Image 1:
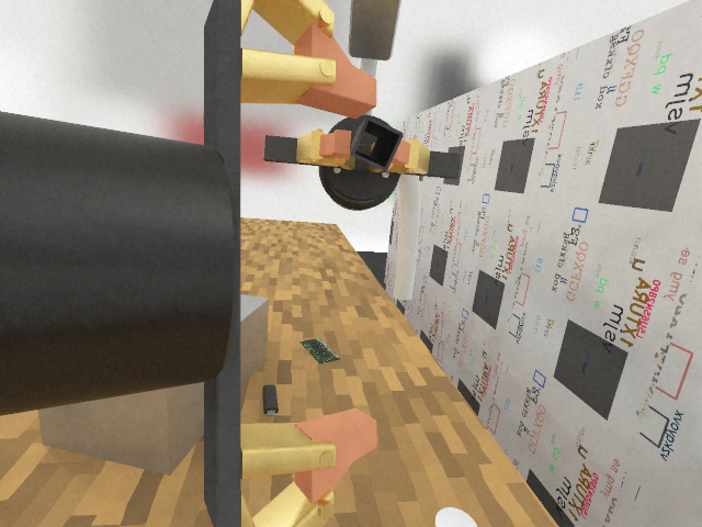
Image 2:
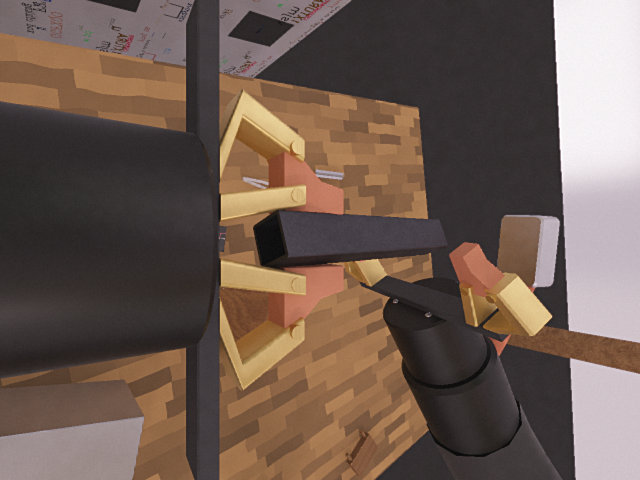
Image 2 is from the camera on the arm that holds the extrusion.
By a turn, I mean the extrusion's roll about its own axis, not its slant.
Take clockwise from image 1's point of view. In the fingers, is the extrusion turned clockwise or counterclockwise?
Clockwise
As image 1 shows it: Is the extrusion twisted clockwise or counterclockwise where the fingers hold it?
Clockwise
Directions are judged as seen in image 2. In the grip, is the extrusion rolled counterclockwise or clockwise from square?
Counterclockwise
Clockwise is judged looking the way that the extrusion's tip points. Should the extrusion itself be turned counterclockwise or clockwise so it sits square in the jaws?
Clockwise
